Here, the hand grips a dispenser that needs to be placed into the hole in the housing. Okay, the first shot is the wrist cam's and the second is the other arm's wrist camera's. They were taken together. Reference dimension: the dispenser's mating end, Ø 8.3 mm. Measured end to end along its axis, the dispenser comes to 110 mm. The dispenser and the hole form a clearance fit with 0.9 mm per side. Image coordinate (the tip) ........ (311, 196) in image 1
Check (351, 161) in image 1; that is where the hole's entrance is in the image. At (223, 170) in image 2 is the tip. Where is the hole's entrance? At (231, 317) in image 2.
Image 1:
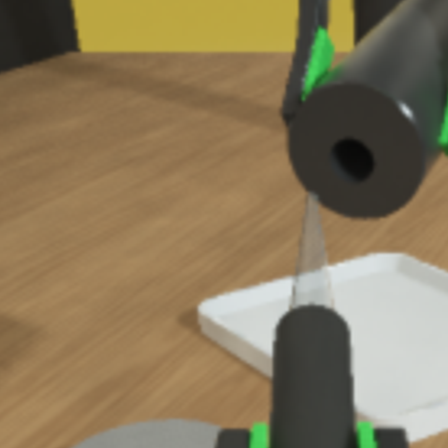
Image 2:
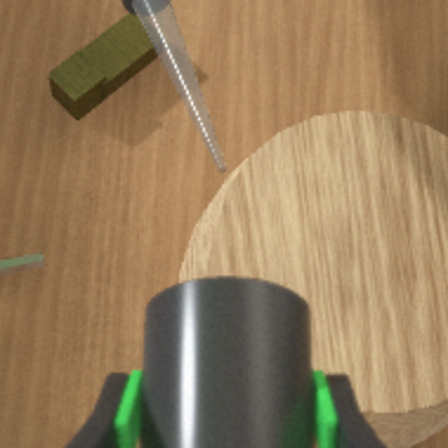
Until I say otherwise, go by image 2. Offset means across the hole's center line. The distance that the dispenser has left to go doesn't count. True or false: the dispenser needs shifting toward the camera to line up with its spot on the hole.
False
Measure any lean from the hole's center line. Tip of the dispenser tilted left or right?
Right
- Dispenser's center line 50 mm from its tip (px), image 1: (312, 341)
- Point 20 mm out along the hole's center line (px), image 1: (320, 199)
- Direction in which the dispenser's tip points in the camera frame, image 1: [-0.04, -0.60, 0.80]
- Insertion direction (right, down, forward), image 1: [0.30, -0.56, 0.77]
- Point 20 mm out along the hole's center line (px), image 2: (231, 225)
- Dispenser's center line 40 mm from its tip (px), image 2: (160, 23)
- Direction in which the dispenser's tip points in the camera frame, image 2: [0.34, 0.88, -0.34]
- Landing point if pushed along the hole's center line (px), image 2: (222, 305)
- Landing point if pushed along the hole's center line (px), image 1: (359, 139)
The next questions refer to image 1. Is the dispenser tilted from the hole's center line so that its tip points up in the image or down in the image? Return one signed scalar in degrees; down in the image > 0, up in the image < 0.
-1
